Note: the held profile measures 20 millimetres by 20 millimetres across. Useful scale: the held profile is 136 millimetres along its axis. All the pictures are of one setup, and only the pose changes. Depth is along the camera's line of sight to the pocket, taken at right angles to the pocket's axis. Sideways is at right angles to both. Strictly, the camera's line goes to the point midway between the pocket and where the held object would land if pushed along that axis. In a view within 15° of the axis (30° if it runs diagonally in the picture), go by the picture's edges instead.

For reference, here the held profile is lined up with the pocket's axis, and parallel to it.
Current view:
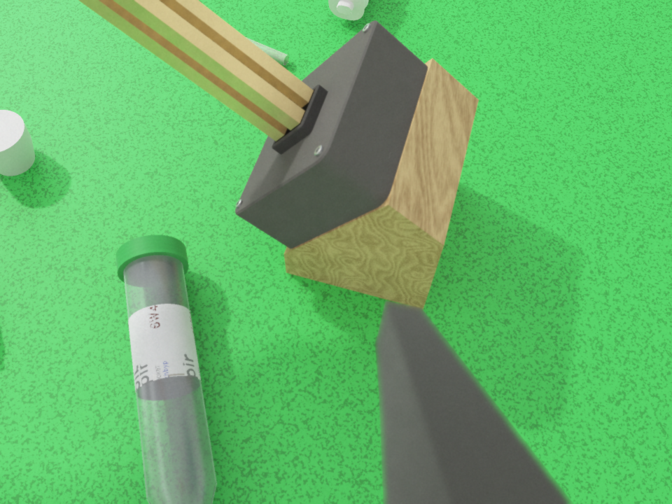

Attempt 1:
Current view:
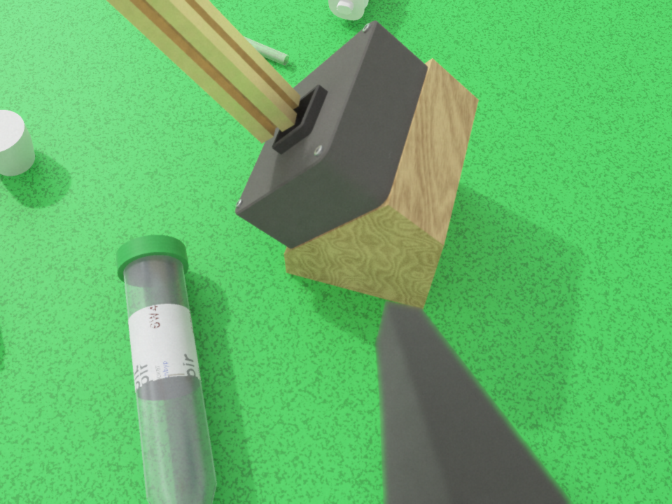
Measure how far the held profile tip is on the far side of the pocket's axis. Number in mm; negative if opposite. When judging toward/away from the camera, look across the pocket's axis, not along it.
5.5

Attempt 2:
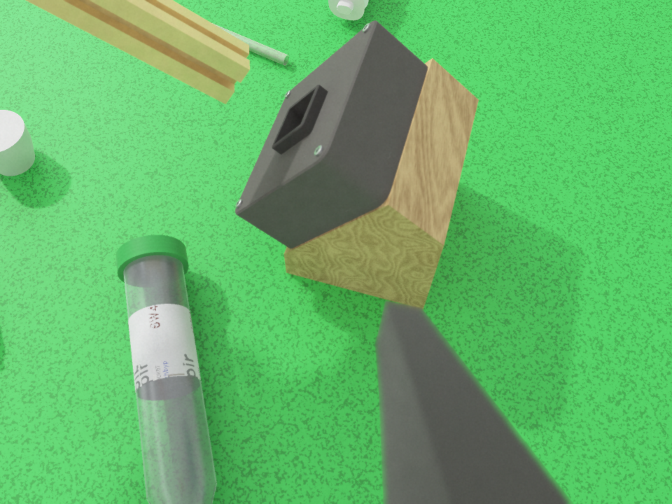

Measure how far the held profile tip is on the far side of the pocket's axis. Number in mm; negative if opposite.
3.9

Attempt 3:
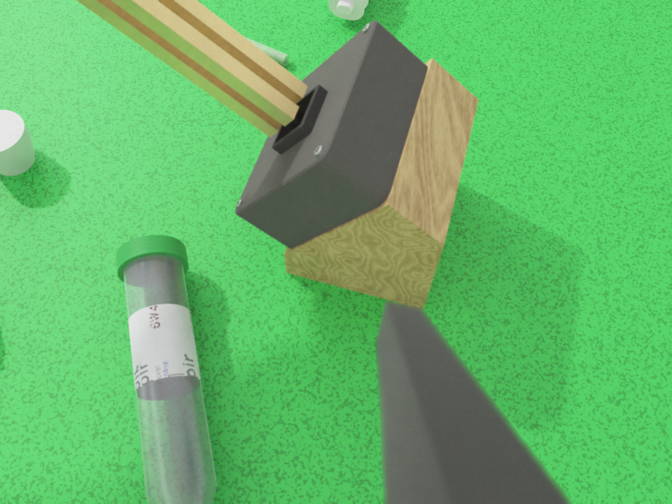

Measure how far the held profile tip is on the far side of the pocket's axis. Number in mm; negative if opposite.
-0.4

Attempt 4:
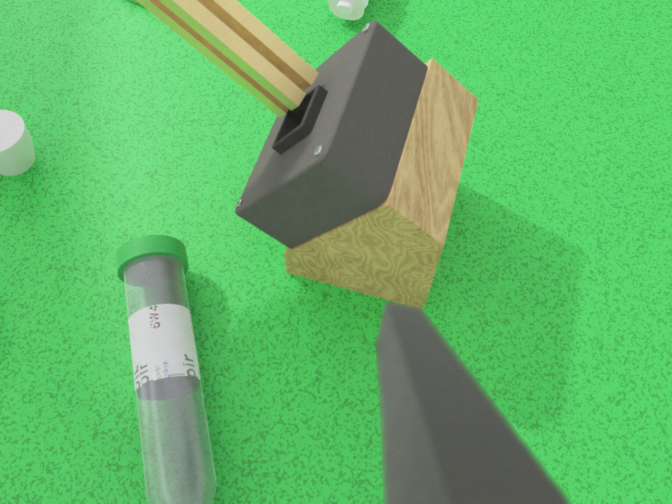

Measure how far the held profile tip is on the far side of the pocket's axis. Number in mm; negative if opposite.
12.9

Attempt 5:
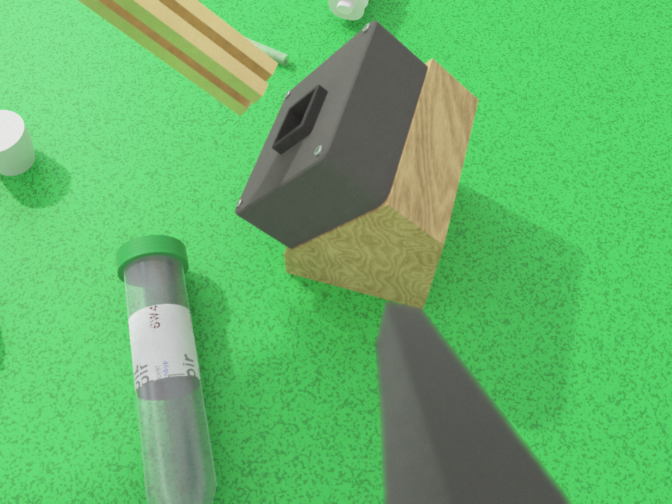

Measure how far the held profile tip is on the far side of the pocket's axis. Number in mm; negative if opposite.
0.5

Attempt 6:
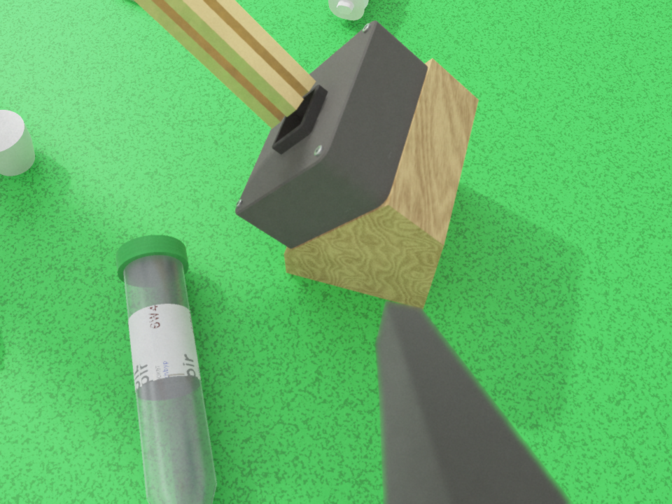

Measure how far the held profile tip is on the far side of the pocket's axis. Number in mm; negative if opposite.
-4.5

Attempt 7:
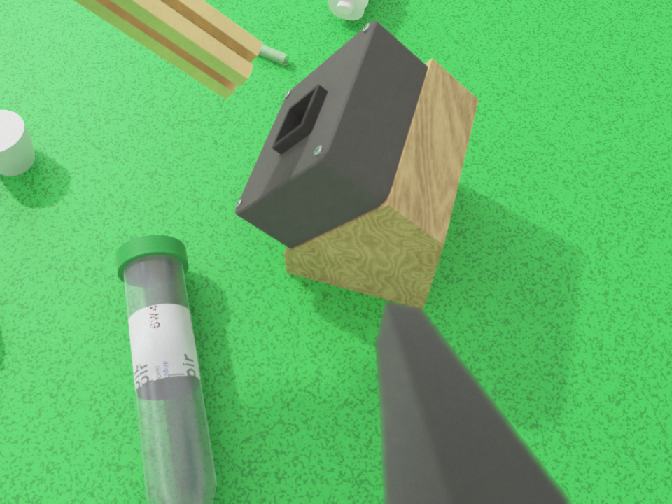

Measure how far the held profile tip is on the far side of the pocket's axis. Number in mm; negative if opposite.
-5.6
